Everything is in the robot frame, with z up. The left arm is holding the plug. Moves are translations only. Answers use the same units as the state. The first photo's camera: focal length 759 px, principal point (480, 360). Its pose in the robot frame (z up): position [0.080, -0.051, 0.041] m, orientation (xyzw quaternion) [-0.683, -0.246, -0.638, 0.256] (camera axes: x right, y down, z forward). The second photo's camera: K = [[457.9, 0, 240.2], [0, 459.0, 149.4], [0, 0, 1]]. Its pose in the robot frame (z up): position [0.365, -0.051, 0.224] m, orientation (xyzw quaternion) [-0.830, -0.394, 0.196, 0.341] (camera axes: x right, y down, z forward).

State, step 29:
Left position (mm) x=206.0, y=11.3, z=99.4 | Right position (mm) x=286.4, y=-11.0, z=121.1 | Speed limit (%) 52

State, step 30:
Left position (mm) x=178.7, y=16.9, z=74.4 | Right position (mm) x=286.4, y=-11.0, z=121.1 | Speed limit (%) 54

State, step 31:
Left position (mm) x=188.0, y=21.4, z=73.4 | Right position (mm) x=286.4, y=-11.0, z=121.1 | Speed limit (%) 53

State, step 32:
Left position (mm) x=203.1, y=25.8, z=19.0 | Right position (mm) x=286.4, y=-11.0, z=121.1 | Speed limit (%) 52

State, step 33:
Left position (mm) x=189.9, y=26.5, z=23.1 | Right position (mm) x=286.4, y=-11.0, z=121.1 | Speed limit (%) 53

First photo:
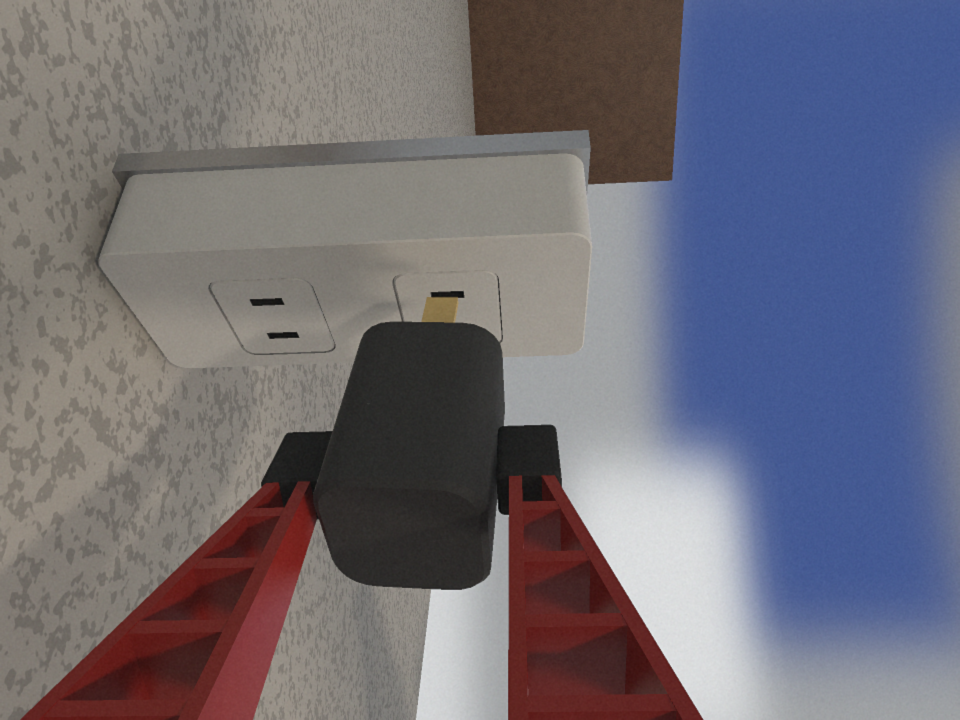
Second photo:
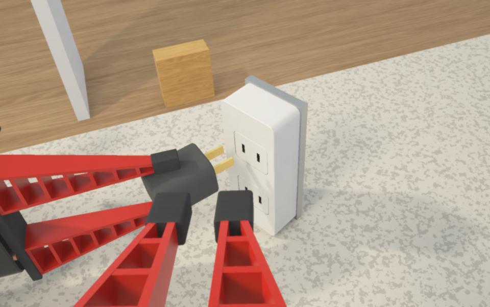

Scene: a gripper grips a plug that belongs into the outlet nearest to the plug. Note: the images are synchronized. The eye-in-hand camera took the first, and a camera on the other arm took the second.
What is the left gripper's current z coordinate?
23.1 mm
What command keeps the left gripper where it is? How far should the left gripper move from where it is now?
x=0.0, y=0.0, z=0.0
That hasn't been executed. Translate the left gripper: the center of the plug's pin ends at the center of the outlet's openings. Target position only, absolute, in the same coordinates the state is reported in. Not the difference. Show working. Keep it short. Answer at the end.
Now at x=189.9, y=26.5, z=23.1
Move by x=8.1, y=11.4, z=-0.2
x: 189.9 + 8.1 = 198.0
y: 26.5 + 11.4 = 37.9
z: 23.1 - 0.2 = 22.9
Final answer: x=198.0, y=37.9, z=22.9
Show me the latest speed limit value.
53%
